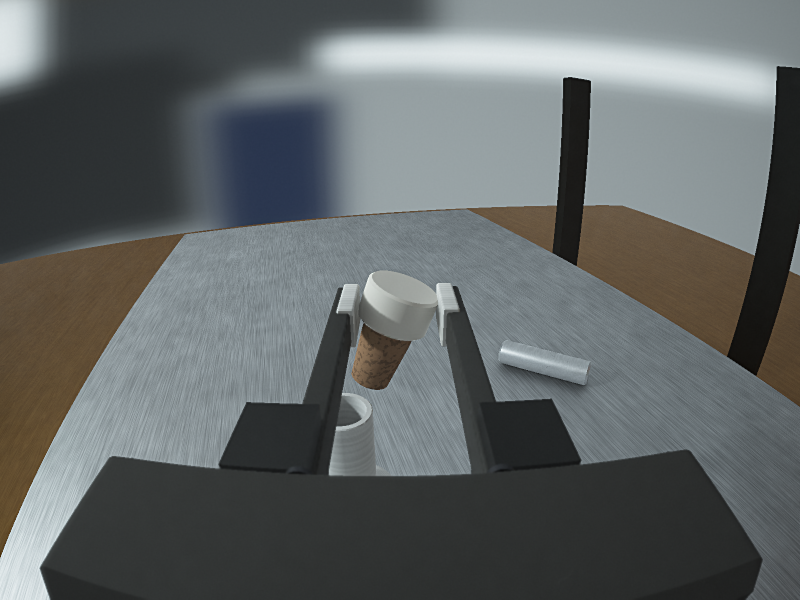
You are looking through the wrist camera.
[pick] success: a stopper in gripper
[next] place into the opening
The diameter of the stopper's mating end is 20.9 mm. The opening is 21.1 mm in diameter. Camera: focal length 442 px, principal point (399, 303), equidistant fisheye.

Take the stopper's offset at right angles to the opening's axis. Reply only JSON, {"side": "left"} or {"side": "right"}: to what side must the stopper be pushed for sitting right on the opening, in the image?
{"side": "left"}

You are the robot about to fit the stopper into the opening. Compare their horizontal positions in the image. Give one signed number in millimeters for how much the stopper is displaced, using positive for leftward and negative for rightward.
-13.2 mm

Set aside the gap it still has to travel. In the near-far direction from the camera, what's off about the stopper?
It's too far from the camera.

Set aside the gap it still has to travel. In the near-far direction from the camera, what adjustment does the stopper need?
Move it nearer the camera.

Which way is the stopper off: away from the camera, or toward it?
away

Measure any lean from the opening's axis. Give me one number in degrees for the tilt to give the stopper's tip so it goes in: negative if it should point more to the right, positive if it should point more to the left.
-20°

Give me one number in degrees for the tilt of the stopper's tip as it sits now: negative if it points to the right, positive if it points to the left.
+20°
